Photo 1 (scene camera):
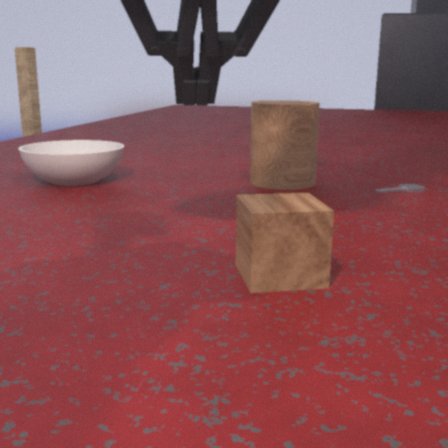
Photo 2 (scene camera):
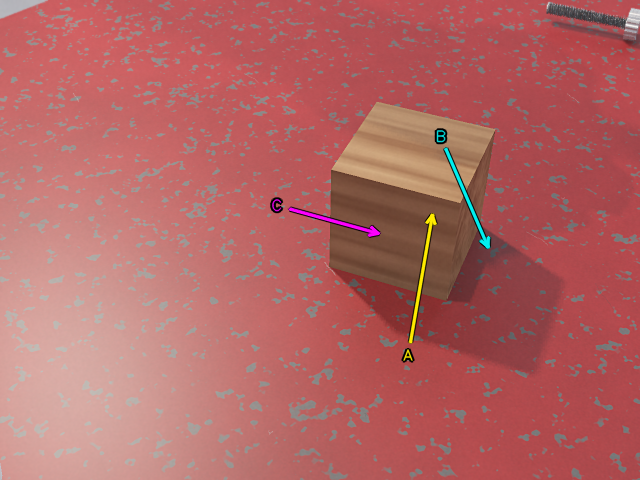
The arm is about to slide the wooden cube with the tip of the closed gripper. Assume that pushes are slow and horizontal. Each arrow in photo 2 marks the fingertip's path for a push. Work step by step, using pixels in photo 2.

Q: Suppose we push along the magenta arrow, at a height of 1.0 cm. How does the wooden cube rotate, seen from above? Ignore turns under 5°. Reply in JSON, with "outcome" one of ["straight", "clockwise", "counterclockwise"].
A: Center of mass: [410, 199]
Path: [290, 209] to [378, 233]
Looking along the push, its line passes 0.9 cm right of the center of mass.
Pushing on the right turns it counterclockwise.
Answer: {"outcome": "counterclockwise"}
